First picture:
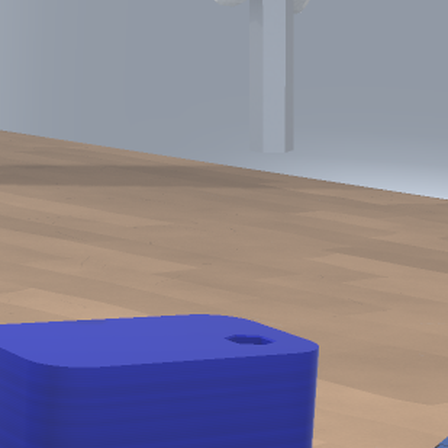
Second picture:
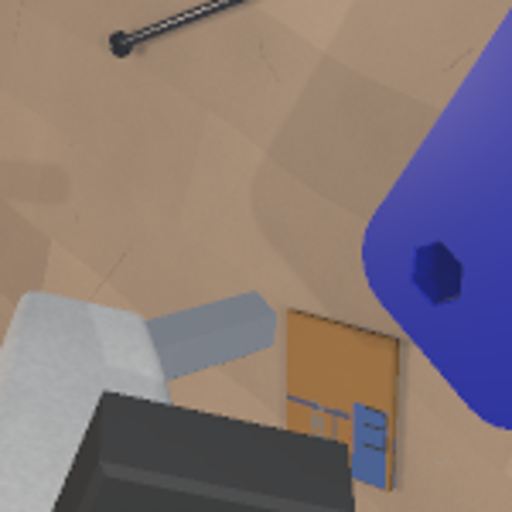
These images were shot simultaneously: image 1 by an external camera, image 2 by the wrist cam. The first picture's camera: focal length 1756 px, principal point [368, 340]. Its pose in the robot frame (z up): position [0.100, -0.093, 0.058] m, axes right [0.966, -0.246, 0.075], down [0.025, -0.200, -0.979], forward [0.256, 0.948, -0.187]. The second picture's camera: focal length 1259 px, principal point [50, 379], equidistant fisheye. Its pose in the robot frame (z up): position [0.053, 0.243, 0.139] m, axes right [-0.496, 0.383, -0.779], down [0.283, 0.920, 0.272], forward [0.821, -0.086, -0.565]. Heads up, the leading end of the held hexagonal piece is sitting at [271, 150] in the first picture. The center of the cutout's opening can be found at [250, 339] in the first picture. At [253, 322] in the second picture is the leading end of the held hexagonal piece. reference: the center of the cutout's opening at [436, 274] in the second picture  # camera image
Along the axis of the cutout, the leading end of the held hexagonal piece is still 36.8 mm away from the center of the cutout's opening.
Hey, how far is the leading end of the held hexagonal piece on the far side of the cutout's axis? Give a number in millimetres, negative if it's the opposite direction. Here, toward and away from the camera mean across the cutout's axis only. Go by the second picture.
1.5
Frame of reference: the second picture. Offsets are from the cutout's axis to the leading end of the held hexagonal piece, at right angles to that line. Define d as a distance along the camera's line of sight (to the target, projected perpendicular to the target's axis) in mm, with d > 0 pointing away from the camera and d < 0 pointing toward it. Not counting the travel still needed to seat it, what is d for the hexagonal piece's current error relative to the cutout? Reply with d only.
1.5
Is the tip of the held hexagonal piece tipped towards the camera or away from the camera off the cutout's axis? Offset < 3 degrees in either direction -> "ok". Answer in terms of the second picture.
away
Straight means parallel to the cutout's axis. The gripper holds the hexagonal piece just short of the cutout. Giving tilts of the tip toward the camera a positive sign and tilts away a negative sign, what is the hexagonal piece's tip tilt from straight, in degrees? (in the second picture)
-4°
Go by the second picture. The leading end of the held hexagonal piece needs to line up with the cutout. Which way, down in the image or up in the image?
down
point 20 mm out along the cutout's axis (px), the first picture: [256, 236]
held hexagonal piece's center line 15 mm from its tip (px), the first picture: [271, 69]
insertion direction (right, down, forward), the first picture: [-0.07, 0.98, 0.19]
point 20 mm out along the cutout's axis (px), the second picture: [351, 306]
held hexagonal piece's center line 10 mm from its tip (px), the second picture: [199, 338]
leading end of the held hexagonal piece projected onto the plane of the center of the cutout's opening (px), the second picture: [423, 261]
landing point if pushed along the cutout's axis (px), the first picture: [259, 342]
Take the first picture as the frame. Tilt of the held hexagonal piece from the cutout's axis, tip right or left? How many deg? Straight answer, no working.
4 degrees right
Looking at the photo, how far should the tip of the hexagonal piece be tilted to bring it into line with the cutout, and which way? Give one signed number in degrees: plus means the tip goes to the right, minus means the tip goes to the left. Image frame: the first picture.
-4°
